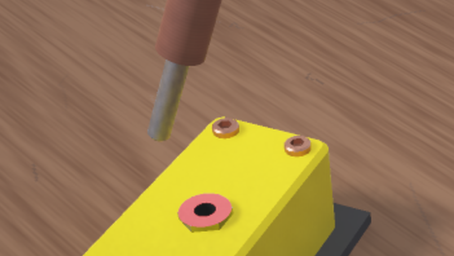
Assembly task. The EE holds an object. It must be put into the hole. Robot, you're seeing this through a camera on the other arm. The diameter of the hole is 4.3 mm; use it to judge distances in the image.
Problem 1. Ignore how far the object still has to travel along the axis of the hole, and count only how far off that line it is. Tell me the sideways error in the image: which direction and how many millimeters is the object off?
Left, 6 mm
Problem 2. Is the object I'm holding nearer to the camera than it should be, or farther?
It's nearer than it should be.
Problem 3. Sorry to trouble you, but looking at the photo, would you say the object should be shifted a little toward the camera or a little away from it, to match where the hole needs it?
away
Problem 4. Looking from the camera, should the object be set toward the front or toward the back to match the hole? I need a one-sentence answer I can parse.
It should be set toward the back.
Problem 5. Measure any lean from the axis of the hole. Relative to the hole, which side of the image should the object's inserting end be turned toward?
Right
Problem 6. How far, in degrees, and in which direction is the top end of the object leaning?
21° to the right
